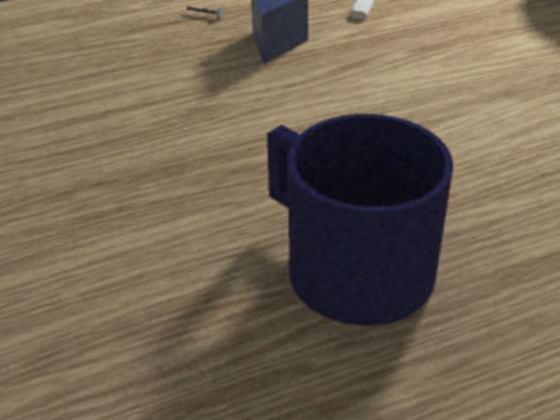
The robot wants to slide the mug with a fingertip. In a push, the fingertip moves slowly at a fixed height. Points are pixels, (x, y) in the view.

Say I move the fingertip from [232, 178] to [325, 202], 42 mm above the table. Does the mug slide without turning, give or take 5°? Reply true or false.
true
